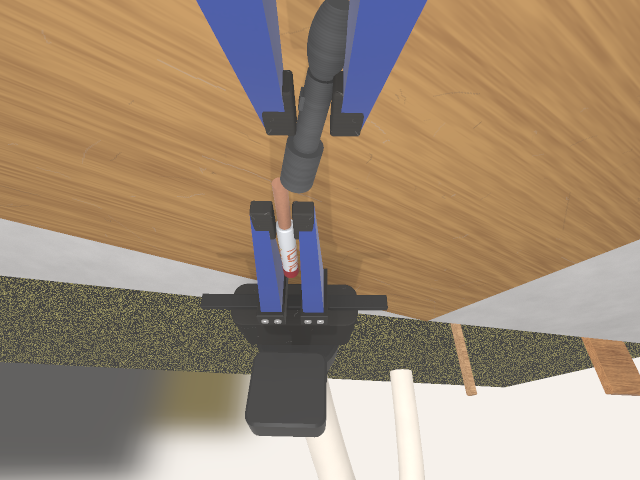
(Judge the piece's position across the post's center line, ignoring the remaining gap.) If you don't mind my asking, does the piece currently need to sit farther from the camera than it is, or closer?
farther

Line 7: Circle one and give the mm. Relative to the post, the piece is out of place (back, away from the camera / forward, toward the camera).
Forward, toward the camera, 5.0 mm

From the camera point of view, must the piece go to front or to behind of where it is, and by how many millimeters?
To behind, 5.0 mm

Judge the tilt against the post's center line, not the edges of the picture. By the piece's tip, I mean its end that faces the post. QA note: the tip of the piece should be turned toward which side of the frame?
Right

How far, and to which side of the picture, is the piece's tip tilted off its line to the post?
12° to the left

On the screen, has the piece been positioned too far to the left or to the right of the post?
It has been positioned too far to the right.
